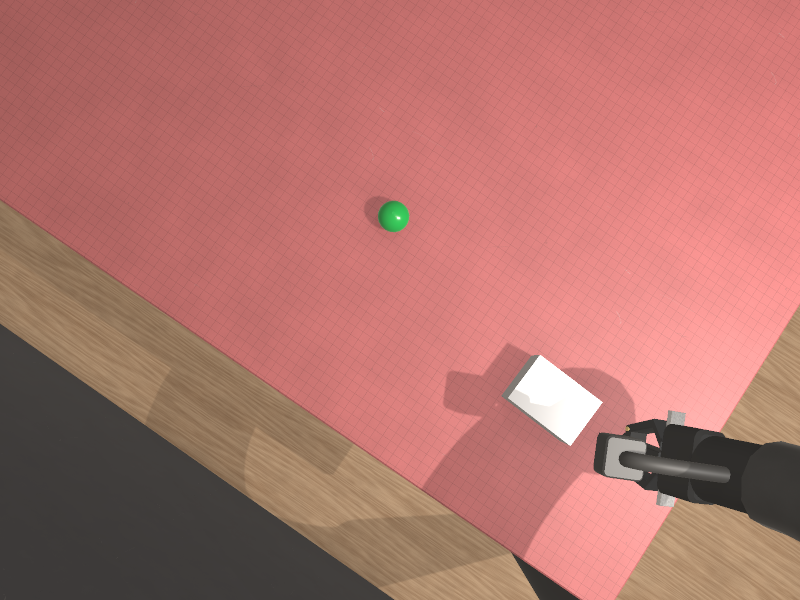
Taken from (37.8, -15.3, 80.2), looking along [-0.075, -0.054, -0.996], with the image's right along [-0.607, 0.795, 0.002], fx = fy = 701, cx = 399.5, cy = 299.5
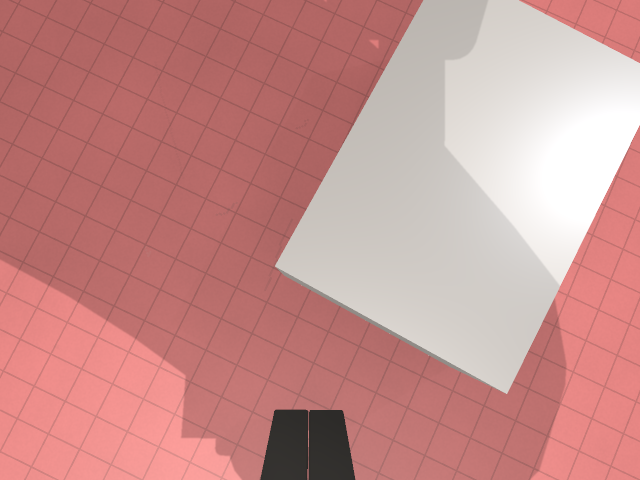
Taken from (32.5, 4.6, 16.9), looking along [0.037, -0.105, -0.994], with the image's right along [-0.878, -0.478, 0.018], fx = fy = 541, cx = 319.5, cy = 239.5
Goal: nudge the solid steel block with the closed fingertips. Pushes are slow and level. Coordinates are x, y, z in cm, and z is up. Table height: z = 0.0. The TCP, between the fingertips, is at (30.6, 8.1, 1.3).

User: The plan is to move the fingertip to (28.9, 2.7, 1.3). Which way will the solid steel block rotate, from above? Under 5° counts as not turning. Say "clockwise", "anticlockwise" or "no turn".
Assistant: anticlockwise
